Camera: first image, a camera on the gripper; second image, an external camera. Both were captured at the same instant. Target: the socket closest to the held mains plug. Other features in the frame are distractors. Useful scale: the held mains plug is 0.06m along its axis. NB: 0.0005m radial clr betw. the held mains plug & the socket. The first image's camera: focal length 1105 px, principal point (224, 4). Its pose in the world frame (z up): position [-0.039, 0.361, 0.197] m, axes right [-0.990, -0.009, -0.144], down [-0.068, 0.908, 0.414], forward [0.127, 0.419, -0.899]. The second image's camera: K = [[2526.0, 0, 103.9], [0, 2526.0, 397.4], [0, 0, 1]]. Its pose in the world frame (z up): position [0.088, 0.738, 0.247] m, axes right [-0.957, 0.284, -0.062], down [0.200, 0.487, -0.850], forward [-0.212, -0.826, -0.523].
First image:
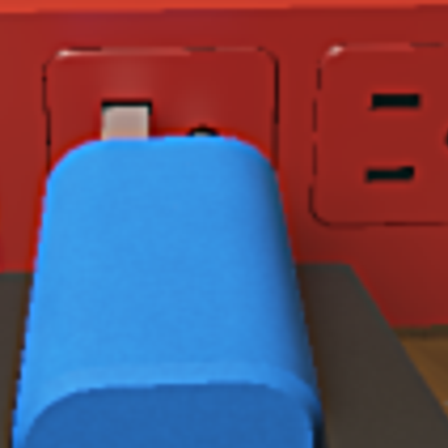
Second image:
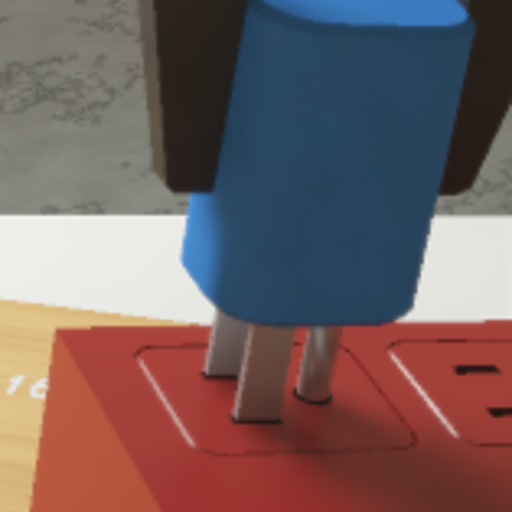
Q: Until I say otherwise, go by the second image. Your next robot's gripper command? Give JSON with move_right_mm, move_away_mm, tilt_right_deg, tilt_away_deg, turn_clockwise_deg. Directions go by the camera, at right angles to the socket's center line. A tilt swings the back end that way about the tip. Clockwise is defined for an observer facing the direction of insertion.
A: {"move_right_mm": 0.1, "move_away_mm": 0.4, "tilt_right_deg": 0, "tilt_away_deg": 0, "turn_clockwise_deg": 0}
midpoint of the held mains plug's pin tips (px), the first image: (161, 147)
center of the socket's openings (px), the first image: (163, 144)
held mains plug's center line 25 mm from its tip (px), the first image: (164, 252)
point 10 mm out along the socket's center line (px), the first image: (163, 182)
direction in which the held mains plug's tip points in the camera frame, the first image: [-0.07, -0.42, 0.91]
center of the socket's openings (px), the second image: (274, 396)
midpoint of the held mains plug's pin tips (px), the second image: (274, 396)
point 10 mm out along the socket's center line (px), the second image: (286, 333)
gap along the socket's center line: 0.2 mm
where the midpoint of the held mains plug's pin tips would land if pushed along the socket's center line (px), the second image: (273, 397)
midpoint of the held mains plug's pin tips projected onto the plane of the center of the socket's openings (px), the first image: (161, 146)
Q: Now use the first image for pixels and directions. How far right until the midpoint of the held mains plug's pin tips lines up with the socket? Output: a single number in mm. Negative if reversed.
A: 0.2
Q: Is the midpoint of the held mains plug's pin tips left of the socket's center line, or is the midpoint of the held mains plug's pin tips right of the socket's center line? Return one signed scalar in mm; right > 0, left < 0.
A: -0.2
